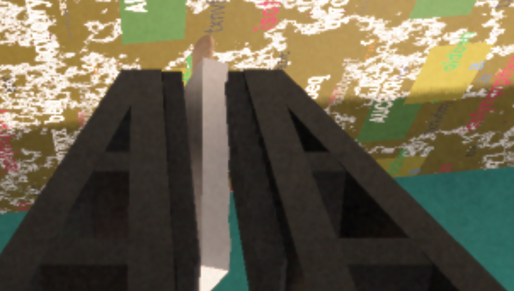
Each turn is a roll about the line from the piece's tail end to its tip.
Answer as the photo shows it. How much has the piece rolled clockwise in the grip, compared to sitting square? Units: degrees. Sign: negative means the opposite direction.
+18
